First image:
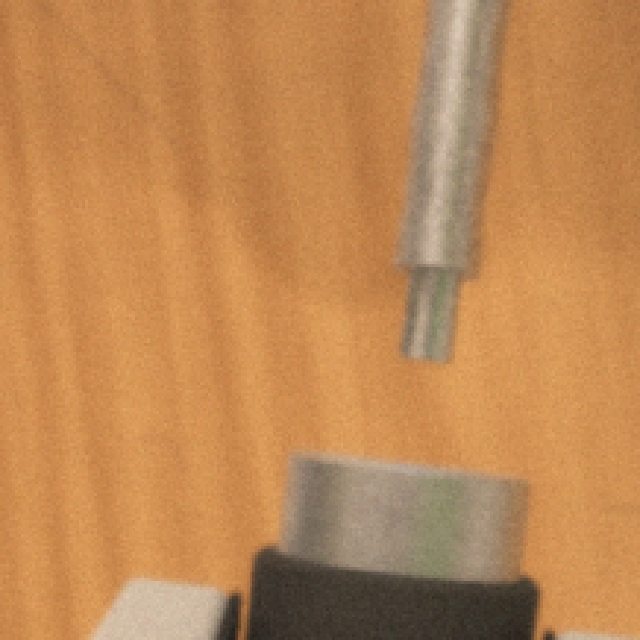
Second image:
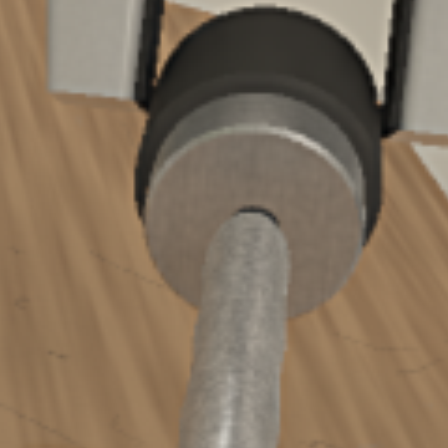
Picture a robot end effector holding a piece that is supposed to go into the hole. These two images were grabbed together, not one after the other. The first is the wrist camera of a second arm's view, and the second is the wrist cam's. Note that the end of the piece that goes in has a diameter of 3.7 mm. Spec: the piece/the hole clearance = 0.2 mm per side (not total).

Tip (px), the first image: (425, 360)
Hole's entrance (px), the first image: (410, 464)
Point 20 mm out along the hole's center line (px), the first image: (444, 181)
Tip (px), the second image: (251, 233)
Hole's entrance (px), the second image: (253, 229)
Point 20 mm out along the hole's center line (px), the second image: (239, 359)
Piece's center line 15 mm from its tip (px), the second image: (240, 334)
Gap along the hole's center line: 7 mm
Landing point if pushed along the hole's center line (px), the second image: (255, 192)
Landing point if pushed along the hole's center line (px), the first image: (412, 465)

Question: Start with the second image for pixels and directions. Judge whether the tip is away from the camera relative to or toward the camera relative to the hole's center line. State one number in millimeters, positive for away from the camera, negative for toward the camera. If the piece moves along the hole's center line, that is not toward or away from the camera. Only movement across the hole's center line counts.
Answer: -3

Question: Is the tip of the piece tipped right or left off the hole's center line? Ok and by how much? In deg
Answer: 0°

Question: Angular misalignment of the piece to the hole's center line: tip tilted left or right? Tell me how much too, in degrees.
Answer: 0°
